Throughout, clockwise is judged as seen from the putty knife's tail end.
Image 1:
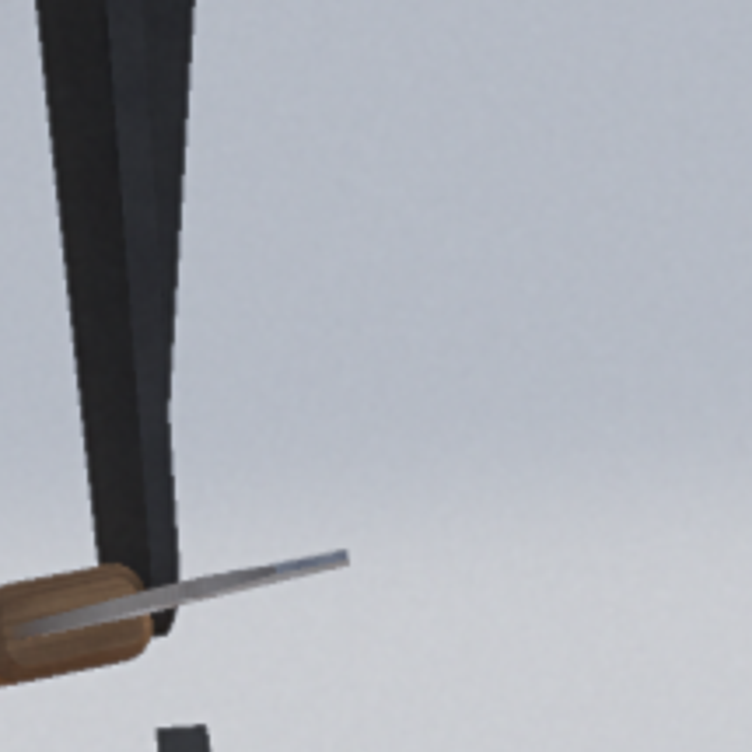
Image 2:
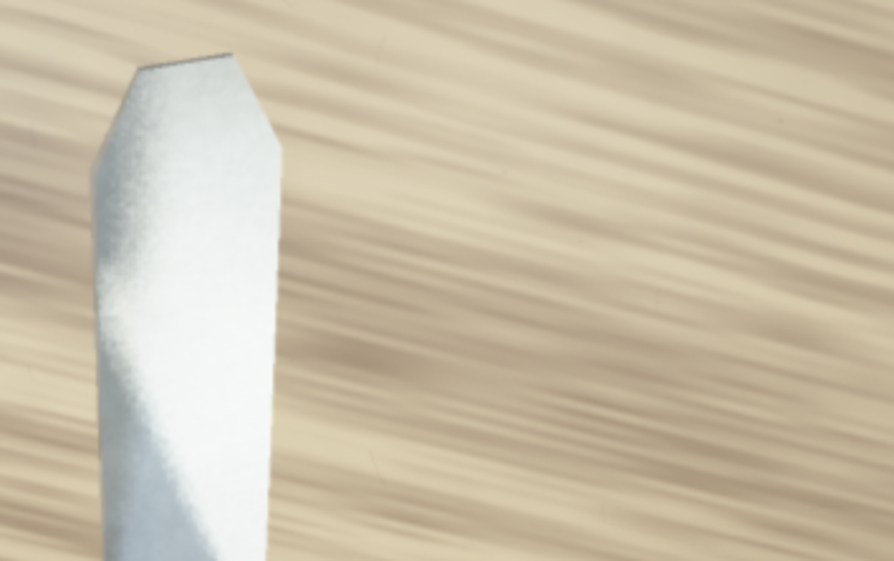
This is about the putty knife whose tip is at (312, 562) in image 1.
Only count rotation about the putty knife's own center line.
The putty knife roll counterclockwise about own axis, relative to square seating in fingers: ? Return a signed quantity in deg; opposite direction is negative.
-4
